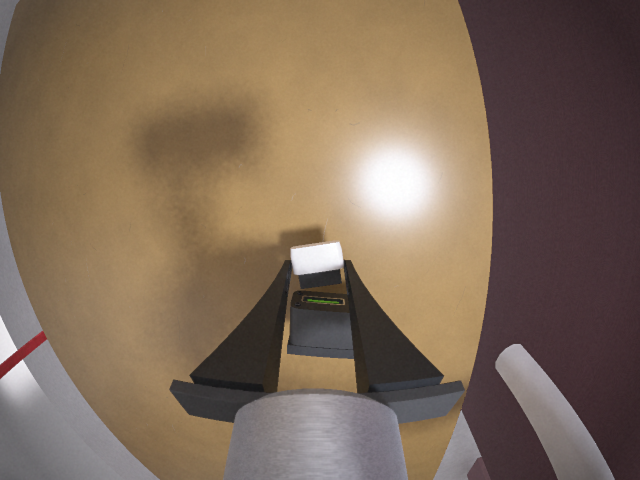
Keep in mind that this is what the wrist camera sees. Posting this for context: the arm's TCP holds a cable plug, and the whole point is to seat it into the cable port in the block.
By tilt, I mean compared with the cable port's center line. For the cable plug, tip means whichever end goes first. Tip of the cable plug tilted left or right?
Right

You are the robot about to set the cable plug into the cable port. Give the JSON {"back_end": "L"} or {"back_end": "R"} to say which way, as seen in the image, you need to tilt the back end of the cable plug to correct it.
{"back_end": "R"}

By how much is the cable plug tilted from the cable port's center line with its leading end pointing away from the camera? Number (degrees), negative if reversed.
-5

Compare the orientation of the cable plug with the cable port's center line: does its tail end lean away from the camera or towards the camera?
away

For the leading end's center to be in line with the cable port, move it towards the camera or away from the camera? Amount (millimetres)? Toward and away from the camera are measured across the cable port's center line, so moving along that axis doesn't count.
away, 4.9 mm

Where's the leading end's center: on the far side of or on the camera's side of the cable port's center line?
camera's side
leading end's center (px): (321, 284)
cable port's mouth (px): (323, 300)
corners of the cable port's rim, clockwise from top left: (303, 296), (342, 299), (343, 304), (302, 301)
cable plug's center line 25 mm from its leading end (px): (315, 251)
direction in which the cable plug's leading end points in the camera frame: [0.15, 0.97, 0.18]

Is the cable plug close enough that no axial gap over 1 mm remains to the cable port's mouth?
no
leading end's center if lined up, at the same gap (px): (325, 282)
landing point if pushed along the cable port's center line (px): (319, 303)
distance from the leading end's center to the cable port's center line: 5.5 mm
